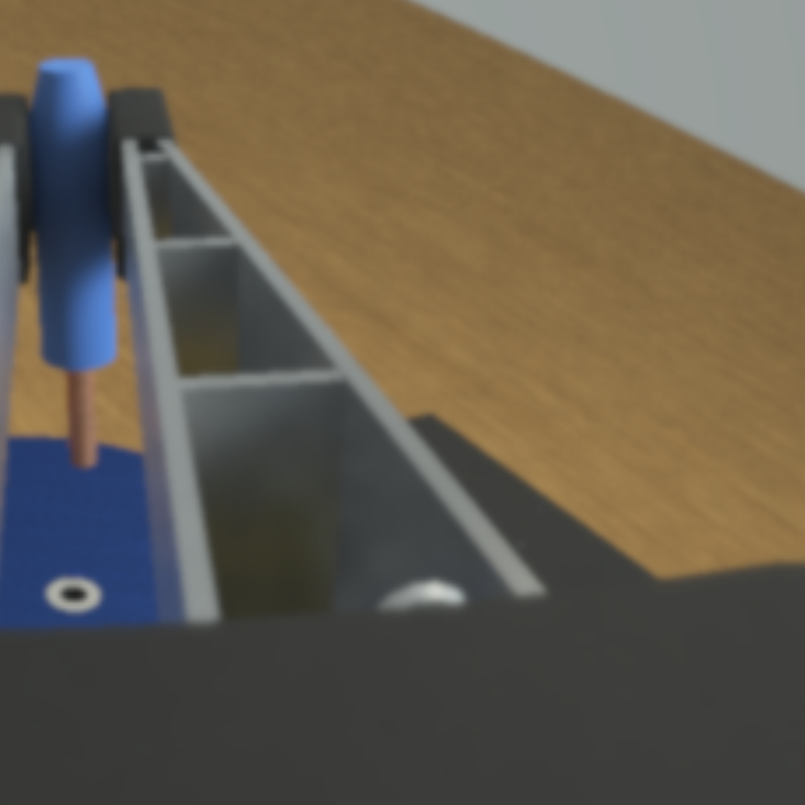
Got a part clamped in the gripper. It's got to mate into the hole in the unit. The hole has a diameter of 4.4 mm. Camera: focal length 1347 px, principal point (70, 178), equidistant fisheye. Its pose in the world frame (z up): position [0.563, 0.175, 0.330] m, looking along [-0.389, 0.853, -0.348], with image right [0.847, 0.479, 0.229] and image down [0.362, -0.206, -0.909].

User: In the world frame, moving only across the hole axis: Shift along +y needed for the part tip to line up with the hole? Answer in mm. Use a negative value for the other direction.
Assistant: 0.0
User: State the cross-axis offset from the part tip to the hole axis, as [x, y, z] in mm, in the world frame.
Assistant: [-0.1, 0.0, 0.0]
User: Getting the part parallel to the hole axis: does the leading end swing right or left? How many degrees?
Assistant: Left, 5.7°
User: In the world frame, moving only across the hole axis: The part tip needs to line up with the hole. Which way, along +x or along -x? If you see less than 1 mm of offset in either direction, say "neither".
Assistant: neither
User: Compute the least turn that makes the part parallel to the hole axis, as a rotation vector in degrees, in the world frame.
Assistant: [-1, 6, 0]
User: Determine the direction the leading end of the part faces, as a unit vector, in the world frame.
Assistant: [0.26, 0.09, -0.96]
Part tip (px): (83, 464)
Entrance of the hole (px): (73, 594)
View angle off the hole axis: 52.5°
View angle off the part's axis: 59.6°
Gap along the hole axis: 24.4 mm
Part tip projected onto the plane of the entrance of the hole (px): (74, 594)
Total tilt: 5.9°
